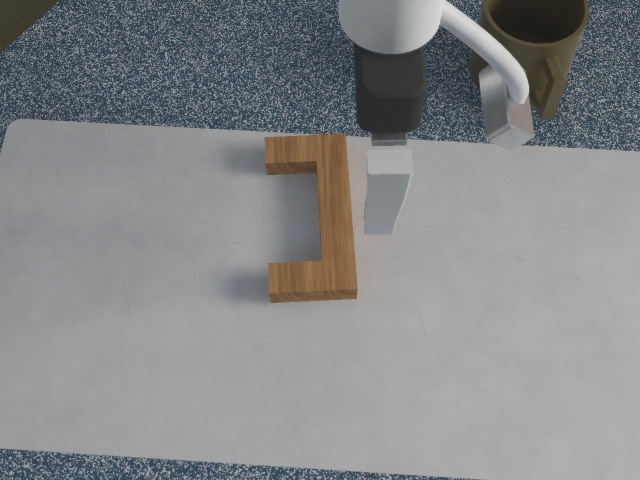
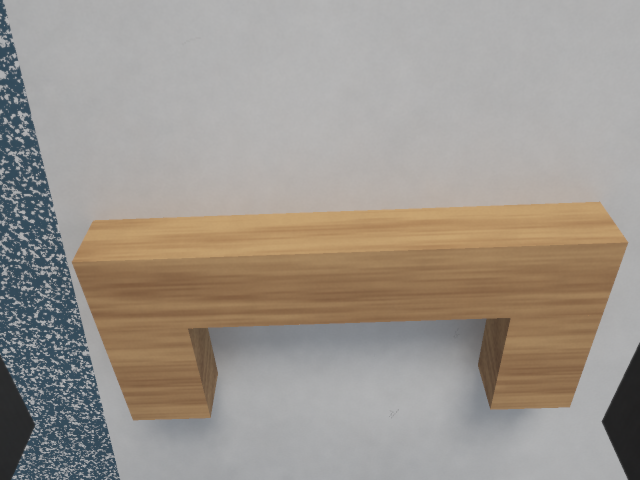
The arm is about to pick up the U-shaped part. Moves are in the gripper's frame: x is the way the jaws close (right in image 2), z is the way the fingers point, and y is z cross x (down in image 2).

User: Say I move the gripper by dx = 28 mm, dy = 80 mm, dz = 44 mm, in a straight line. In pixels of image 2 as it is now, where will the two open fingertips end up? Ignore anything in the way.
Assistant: (249, 436) and (571, 434)

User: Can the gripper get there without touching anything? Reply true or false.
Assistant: true
